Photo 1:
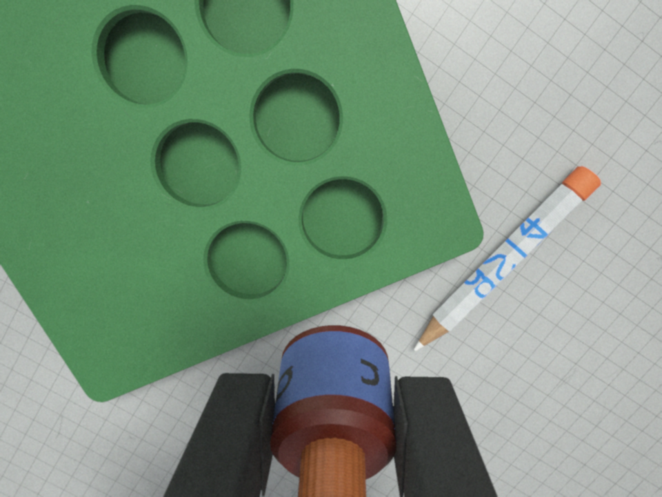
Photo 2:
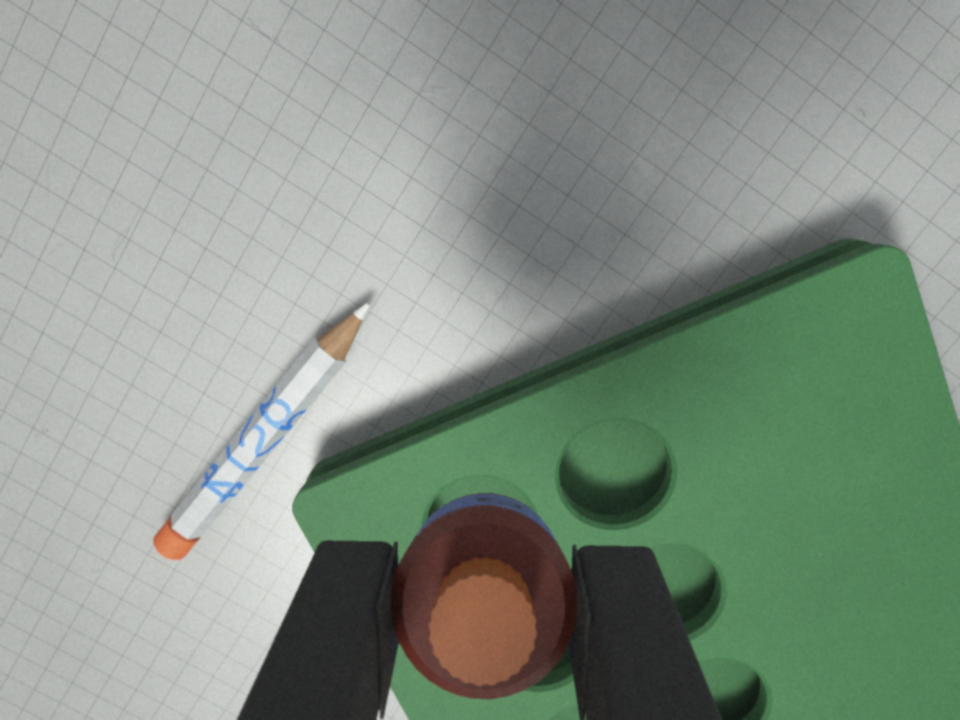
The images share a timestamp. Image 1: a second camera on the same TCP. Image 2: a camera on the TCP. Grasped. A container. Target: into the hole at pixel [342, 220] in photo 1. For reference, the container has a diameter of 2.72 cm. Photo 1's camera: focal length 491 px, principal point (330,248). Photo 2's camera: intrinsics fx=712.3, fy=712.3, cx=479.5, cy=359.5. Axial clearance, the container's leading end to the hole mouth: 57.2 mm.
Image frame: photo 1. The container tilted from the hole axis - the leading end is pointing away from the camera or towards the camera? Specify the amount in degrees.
Towards, 20 deg
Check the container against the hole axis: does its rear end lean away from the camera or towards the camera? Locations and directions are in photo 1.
Away
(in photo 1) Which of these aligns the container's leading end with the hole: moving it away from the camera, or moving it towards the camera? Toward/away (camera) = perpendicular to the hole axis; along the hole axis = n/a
Towards
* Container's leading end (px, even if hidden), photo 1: (335,357)
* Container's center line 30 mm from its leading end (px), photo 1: (332,468)
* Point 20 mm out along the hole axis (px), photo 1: (342,234)
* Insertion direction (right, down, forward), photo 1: [0.02, -0.27, 0.96]
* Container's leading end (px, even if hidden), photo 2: (485,567)
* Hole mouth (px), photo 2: (480,529)
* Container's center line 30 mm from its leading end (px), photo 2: (483,610)
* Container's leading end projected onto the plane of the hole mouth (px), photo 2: (488,448)
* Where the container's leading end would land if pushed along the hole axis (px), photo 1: (337,281)
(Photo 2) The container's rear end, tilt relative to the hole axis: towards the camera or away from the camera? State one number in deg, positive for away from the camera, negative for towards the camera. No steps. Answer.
-20
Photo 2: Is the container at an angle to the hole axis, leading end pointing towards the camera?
No
